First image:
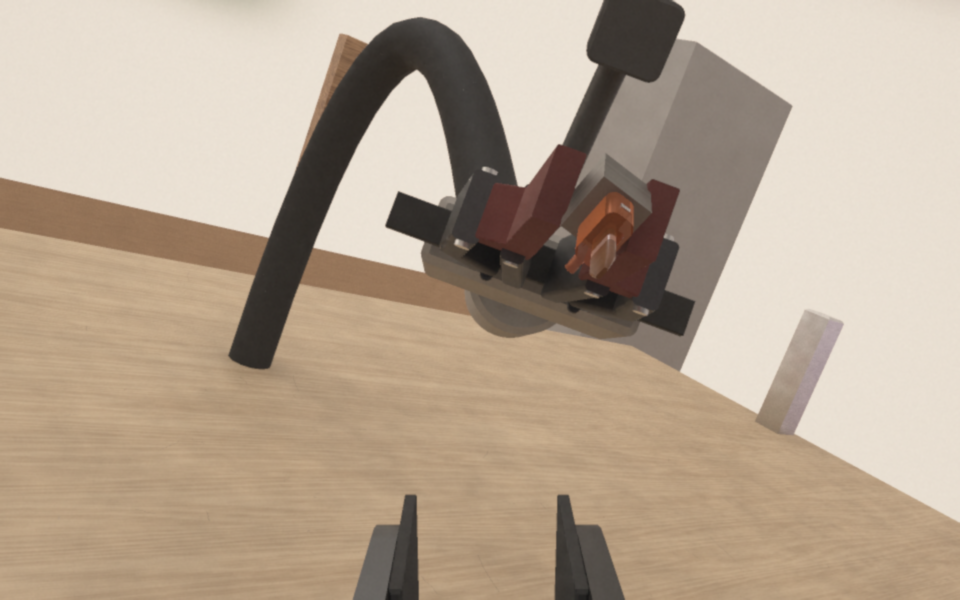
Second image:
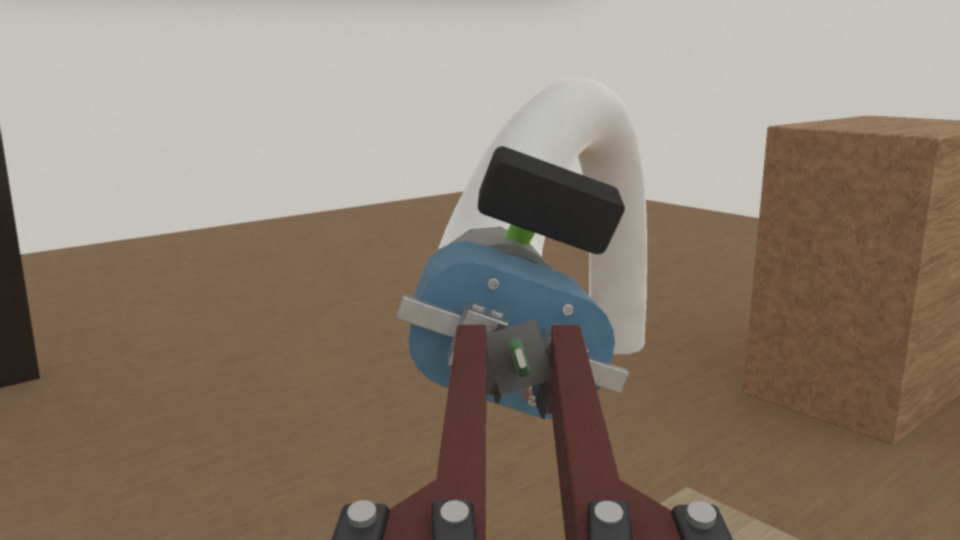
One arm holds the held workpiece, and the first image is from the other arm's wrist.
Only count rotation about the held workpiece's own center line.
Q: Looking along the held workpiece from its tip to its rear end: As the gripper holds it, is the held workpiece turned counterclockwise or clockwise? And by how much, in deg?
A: Clockwise, 17 degrees
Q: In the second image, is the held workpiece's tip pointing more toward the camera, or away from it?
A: Away
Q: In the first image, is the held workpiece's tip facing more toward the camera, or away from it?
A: Toward
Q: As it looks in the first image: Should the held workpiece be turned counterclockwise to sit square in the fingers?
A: Yes
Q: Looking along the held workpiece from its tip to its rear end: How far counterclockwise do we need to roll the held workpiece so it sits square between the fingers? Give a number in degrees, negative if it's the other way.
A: 17
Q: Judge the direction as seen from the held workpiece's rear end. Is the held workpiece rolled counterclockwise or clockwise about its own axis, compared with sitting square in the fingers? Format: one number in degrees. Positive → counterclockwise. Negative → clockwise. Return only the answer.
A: 17
